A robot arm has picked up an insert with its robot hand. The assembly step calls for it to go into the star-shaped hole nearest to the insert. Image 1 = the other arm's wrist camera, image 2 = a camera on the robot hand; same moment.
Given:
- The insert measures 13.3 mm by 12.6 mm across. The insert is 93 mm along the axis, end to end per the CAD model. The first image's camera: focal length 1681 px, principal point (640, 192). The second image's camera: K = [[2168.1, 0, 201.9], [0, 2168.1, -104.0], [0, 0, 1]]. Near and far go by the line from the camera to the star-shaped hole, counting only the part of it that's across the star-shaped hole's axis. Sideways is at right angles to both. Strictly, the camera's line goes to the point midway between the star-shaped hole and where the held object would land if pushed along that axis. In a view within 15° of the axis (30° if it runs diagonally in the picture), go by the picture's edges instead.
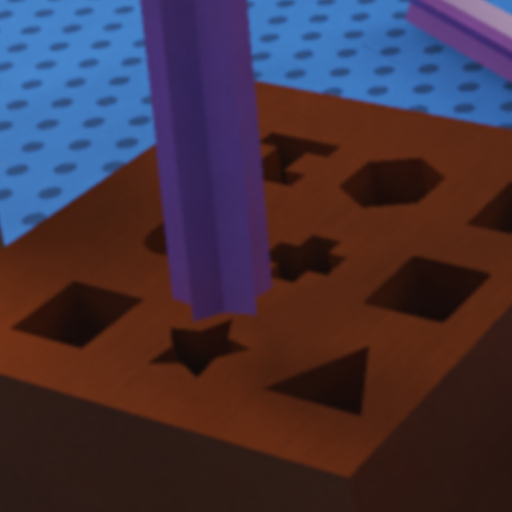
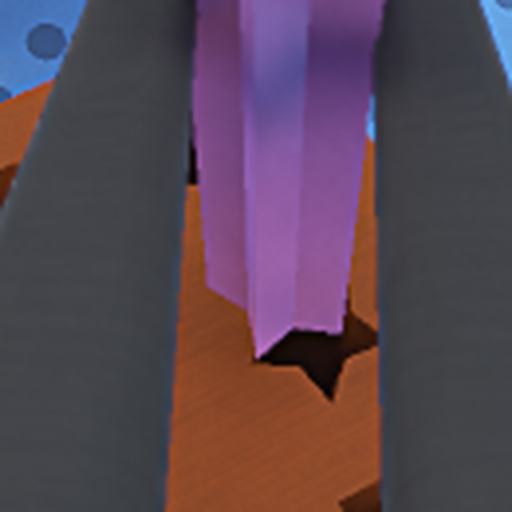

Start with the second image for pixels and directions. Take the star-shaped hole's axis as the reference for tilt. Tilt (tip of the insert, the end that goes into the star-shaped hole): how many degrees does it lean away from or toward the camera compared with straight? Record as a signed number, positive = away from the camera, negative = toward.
6.2°
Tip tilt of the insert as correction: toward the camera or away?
As correction, the tip should be tilted 6.2° toward the camera.
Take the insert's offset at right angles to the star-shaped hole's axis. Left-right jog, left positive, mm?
-4.4 mm
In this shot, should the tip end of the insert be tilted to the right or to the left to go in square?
It should be tilted to the left.
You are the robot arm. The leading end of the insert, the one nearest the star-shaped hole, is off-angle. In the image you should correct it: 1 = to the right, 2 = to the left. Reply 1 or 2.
2
